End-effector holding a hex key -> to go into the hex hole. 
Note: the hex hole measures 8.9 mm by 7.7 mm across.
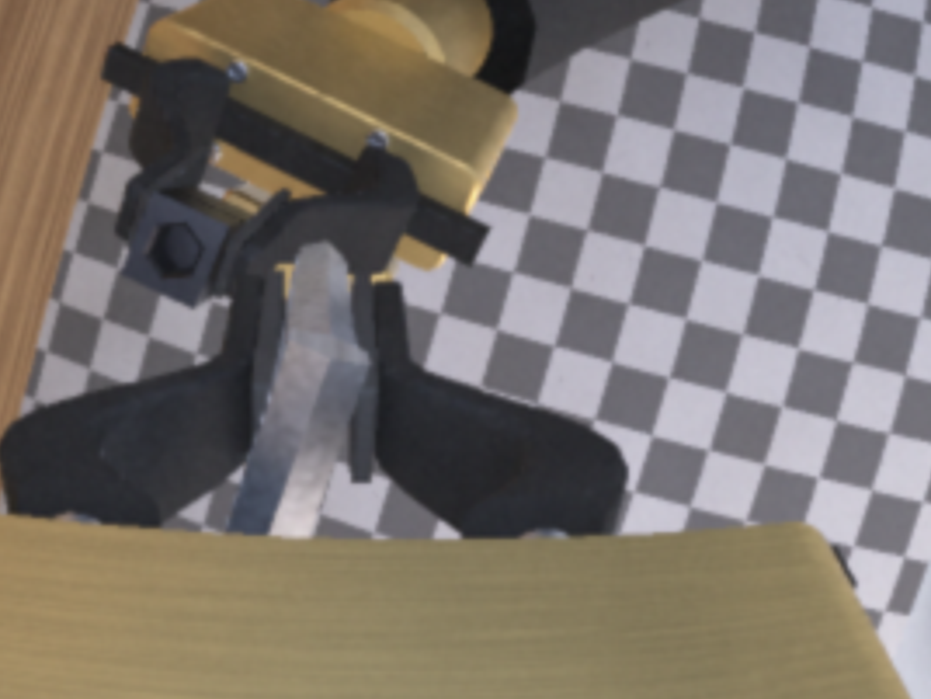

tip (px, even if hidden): (319, 266)
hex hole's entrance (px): (173, 250)
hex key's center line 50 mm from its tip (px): (316, 351)
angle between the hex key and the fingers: 19°
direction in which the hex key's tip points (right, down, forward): [-0.04, -0.04, 1.00]
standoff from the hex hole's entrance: 7.6 mm
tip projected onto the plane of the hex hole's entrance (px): (323, 261)
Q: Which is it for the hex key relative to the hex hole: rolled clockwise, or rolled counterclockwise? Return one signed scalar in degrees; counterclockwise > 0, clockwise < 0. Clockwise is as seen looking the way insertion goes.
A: 5
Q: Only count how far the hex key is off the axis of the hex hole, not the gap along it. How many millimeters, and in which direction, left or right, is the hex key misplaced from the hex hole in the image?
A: 24.9 mm, right
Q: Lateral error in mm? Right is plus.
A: 24.9 mm
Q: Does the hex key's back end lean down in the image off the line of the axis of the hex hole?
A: yes
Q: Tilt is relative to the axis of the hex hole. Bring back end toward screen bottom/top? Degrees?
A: Toward screen top, 3°
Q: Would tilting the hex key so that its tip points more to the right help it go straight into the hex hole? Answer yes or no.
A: yes
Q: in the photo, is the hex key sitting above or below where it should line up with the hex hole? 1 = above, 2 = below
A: 2
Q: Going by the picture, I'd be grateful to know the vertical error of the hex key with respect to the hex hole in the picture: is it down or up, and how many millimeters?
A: Down, 1.3 mm
